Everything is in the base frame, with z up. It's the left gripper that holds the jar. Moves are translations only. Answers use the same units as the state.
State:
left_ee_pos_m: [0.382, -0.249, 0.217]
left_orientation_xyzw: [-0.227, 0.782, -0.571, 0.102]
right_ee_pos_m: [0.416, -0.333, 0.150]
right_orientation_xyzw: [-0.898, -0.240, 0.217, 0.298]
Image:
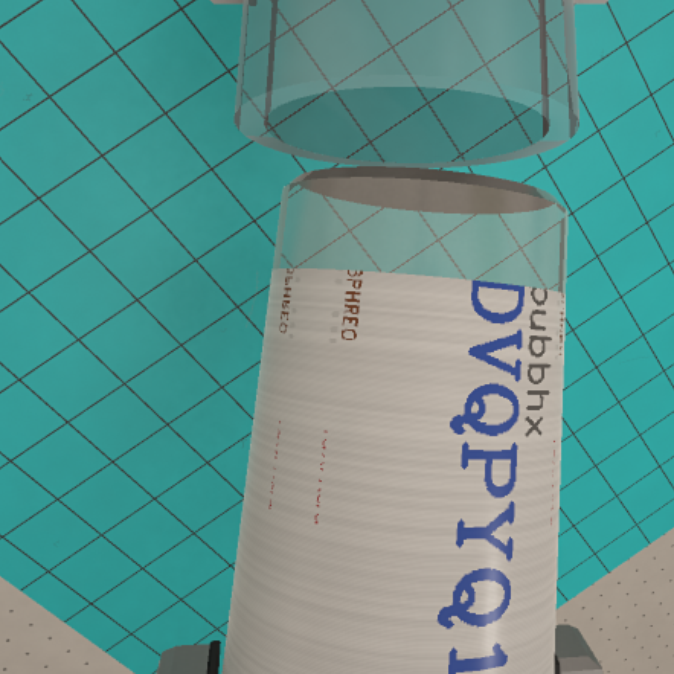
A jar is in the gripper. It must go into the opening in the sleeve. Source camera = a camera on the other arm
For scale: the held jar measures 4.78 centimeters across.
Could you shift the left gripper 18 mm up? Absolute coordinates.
[0.382, -0.249, 0.235]
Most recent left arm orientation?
[-0.227, 0.782, -0.571, 0.102]
